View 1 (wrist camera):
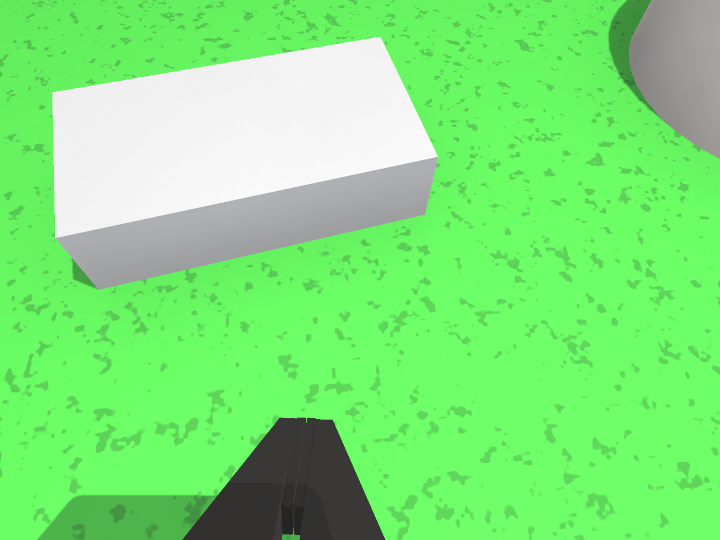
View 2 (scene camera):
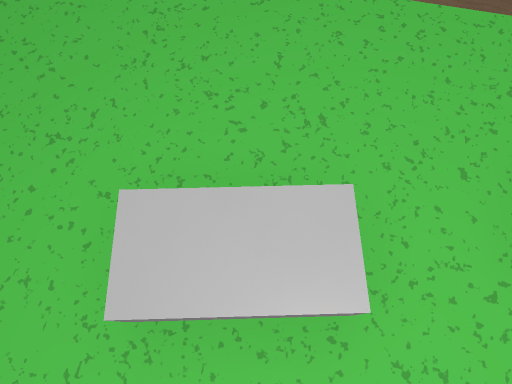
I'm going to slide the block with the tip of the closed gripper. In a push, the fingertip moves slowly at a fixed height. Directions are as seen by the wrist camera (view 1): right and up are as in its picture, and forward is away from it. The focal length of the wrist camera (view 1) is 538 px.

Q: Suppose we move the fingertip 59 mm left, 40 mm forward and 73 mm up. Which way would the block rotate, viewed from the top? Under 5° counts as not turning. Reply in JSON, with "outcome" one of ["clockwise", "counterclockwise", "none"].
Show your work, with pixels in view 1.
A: The push goes from (306, 430) to (127, 155).
In view 1, it goes mostly up.
The center of mass is at (247, 156). Projected to the push's height, it's at (244, 142).
The push's line passes left of the center of mass.
Pushing up, left of the center of mass, turns it clockwise.
Answer: {"outcome": "clockwise"}
